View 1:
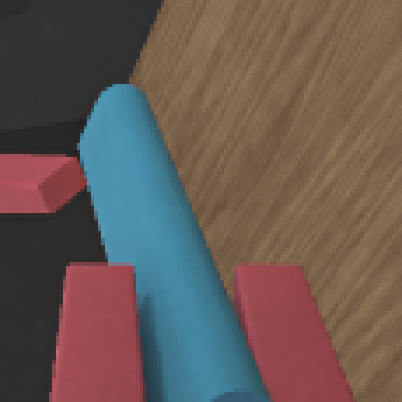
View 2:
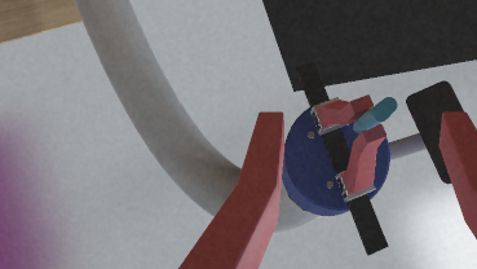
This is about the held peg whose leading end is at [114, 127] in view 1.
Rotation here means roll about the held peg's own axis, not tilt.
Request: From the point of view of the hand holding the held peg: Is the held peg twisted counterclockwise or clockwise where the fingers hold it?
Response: clockwise

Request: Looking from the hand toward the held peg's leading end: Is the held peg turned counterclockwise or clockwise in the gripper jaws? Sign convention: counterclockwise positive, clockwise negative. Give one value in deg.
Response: -22
